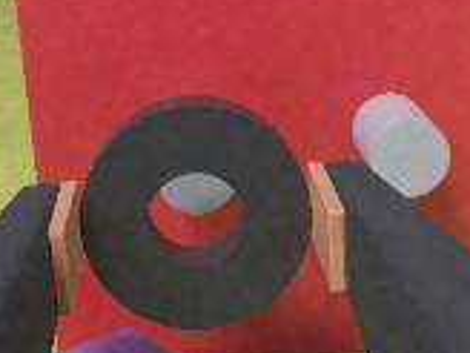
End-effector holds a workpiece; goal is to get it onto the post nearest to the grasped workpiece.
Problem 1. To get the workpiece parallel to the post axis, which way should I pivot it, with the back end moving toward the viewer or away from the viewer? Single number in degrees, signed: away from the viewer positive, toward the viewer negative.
4

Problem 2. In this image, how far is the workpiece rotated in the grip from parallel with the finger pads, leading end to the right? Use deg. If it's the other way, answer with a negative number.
0

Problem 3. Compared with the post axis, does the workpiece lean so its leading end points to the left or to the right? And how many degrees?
0°

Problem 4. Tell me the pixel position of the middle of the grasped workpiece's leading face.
(195, 202)

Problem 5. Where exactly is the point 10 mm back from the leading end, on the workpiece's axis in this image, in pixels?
(196, 220)

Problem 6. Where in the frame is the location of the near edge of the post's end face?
(194, 137)

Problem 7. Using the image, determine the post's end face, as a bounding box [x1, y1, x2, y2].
[157, 137, 237, 213]

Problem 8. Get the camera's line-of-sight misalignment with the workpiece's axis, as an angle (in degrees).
16

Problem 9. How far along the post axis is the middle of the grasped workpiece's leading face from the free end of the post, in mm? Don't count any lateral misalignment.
16.1 mm

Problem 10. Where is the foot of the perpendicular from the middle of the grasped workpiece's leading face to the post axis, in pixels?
(200, 206)

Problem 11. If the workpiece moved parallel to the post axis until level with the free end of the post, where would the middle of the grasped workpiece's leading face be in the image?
(192, 172)
